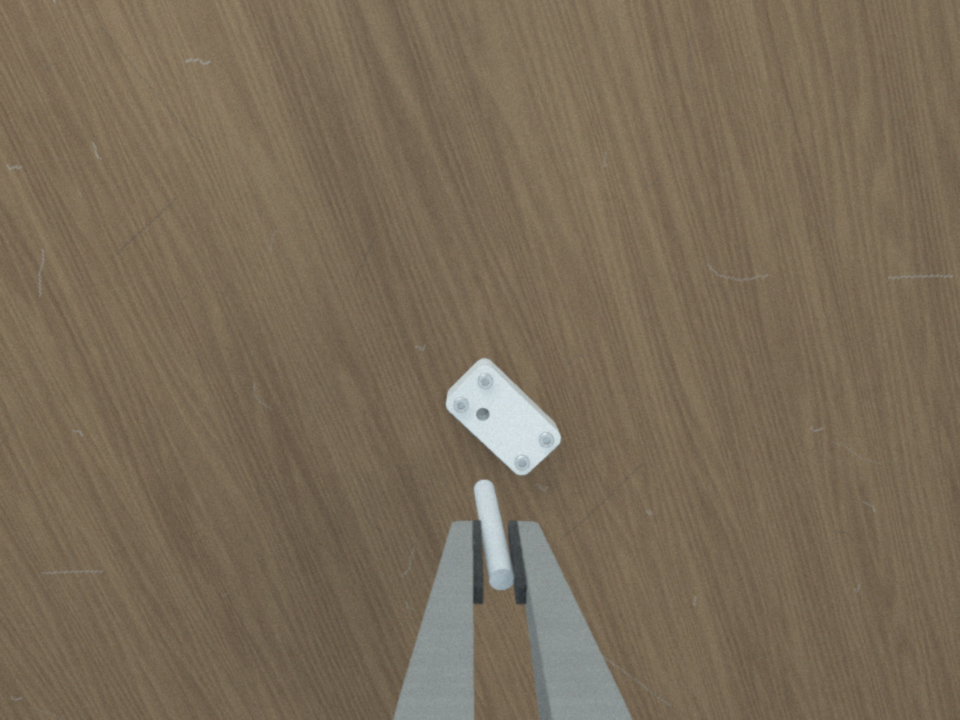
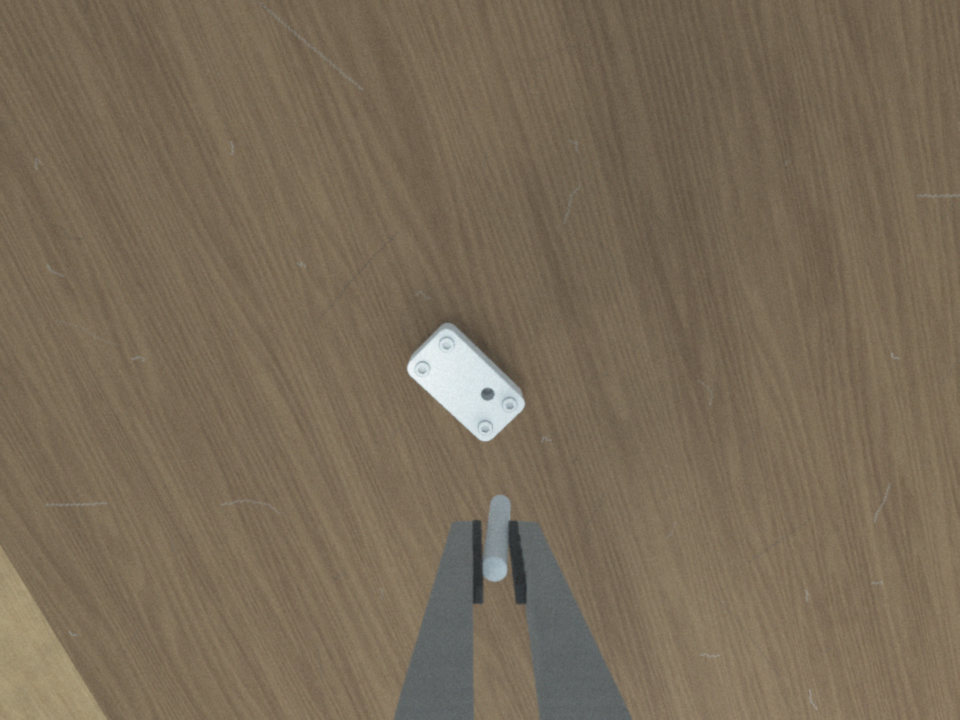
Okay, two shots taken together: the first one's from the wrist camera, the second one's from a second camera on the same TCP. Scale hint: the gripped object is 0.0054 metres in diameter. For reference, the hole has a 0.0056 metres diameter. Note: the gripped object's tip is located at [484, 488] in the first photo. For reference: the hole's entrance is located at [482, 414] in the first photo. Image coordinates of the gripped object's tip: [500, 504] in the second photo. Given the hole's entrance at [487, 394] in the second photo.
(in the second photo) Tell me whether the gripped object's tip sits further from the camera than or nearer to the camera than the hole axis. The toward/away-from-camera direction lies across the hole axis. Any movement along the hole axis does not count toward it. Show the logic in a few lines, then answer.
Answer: The second photo: tip at [500, 504], hole at [487, 394]
The first photo: tip at [484, 488], hole at [482, 414]
Let g be the gap along the axis, d the offset away from the second photo's camera, and s the offset to the right in the second photo
s ≈ 0.7 mm
In the second photo it looks 29.8 mm out along the axis: 0.29 g + 0.96 d = 29.8
In the first photo it looks 19.8 mm out along the axis: 0.3 g - 0.95 d + 0.03 s = 19.8
Solving: g = 83.9 mm, d = 5.7 mm
Answer: Further
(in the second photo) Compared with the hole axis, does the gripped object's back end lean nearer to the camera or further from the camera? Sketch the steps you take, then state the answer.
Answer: If it were straight, the gripped object would be seen about 27° from end-on
It's seen about 21° from end-on
Its back end leans 27 - 21 = 6° nearer to the camera, so its tip points further from the camera
Answer: Nearer
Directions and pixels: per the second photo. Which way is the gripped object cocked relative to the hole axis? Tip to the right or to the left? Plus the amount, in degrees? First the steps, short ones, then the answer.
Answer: Tip at [500, 504]
30 mm back along its center line: [495, 554]
If it were straight, that would be at [506, 567]
The difference has a component of 9.7 px to the left
At about 4.52 px/mm, that's 9.7 / 4.52 = 2.1 mm
Its back end leans asin(2.1 / 30) = 4° that way, so its tip points to the right
Answer: Right, 4°
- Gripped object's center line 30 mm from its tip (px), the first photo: [497, 558]
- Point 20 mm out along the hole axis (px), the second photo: [489, 410]
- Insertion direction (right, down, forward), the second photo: [-0.01, -0.24, 0.97]
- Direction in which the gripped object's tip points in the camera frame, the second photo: [0.07, -0.13, 0.99]
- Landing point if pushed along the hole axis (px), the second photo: [490, 407]
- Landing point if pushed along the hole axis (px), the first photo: [479, 401]
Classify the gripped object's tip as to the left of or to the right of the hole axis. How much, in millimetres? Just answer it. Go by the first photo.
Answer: Left, 0.9 mm
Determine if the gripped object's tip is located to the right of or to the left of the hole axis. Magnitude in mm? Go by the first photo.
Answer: Left, 0.9 mm
